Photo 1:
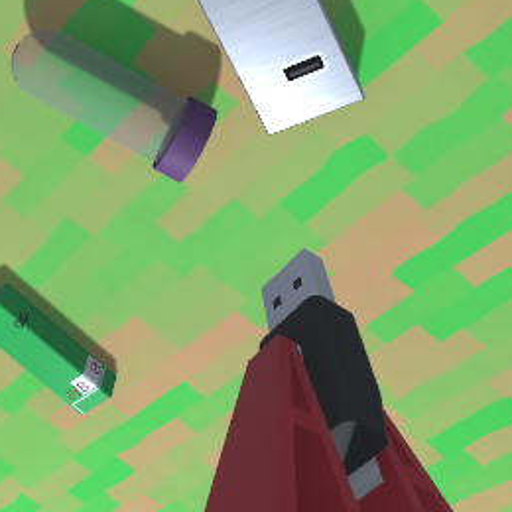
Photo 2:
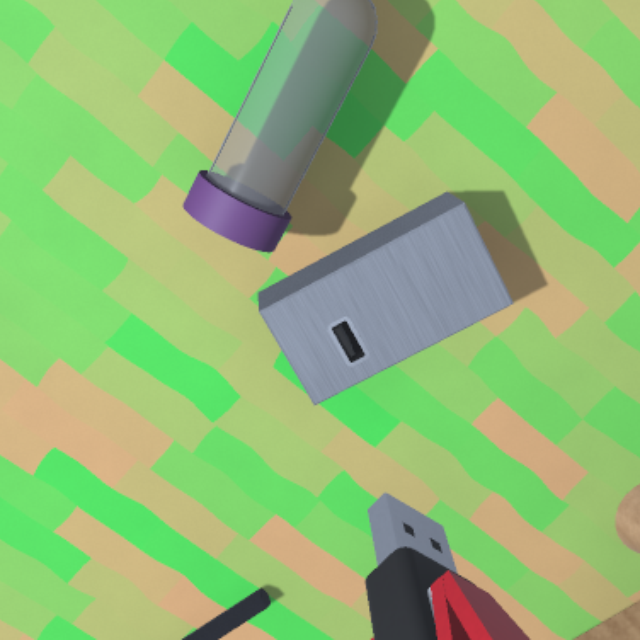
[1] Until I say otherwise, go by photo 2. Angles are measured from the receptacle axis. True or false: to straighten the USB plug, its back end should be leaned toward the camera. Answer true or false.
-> true

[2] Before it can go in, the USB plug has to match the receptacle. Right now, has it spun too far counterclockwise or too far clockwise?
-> counterclockwise

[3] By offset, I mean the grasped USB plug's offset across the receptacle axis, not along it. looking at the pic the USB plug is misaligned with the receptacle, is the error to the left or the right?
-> to the left

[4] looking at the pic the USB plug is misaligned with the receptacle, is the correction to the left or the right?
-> to the right

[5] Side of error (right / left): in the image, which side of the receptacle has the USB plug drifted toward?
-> Left

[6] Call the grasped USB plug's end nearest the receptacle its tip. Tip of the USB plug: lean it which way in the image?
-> Left

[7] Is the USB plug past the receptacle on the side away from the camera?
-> No
